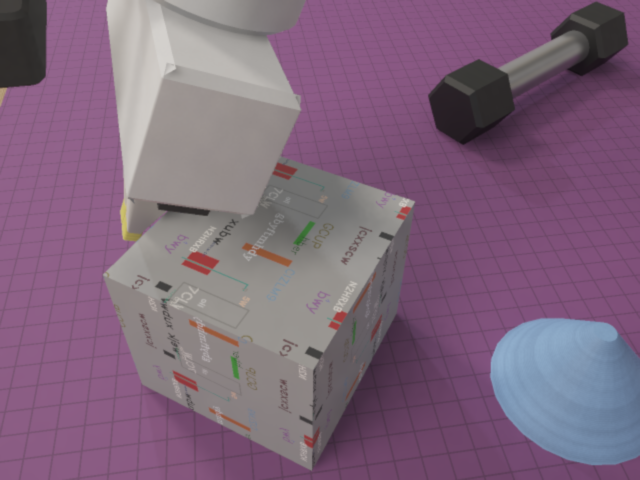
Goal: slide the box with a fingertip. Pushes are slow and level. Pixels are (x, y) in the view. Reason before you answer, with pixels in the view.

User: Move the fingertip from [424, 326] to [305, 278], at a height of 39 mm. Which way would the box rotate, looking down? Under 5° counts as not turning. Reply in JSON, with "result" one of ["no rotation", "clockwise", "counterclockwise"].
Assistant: Center of mass: [272, 297]
Looking along the push, its line passes 16 mm right of the center of mass.
Pushing on the right turns it counterclockwise.
Answer: {"result": "counterclockwise"}
